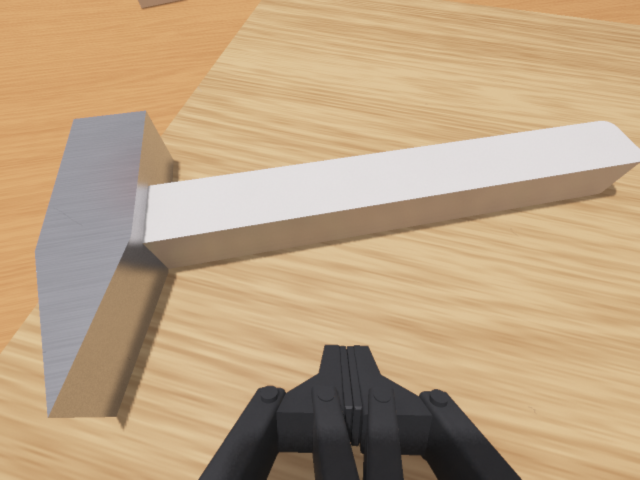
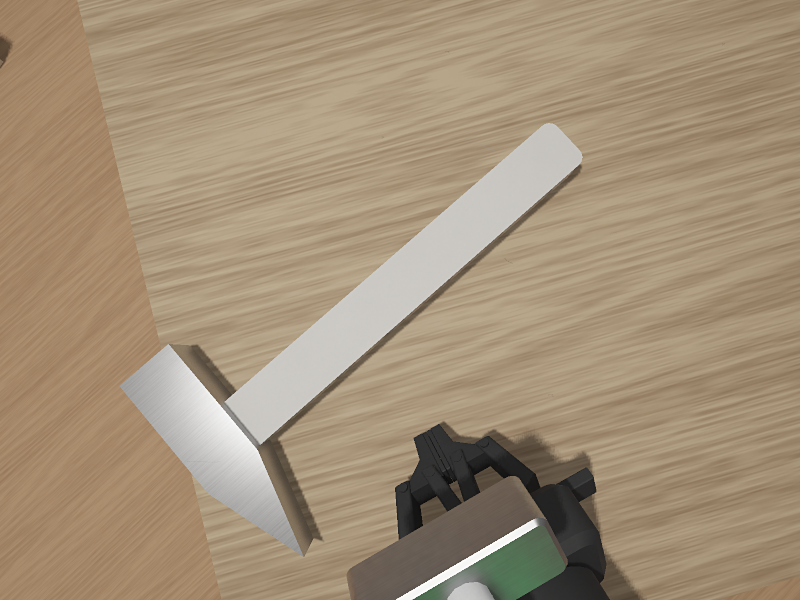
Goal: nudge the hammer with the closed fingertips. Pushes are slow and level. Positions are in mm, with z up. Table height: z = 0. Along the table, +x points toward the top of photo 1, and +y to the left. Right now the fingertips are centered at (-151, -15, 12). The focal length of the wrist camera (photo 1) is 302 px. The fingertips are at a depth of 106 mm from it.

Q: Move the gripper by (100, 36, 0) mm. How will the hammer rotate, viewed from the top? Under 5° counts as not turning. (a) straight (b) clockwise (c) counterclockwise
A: c
